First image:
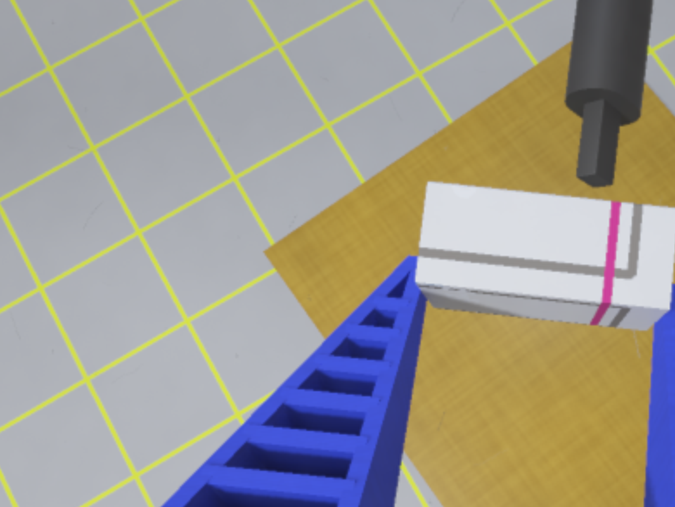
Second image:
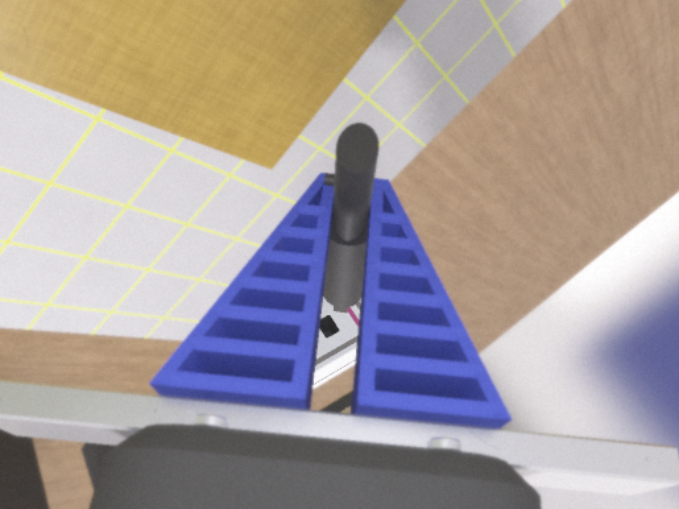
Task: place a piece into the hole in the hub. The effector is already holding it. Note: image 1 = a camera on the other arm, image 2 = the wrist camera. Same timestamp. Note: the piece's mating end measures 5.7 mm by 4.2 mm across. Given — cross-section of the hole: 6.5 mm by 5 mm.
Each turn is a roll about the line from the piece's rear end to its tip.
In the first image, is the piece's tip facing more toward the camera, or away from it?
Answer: toward
